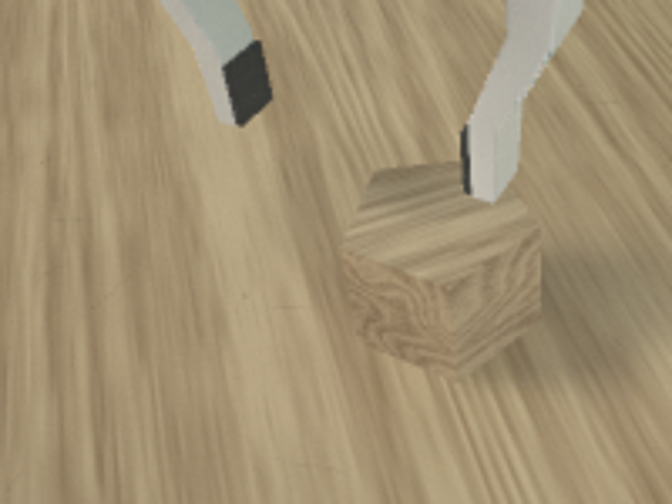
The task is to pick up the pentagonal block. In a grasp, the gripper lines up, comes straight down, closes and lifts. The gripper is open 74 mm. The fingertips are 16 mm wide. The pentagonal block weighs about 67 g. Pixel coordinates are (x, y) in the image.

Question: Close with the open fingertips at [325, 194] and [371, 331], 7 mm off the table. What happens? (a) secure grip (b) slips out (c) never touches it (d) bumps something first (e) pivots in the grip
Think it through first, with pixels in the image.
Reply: Way in: a finger hits the pentagonal block at [355, 254].
Answer: d
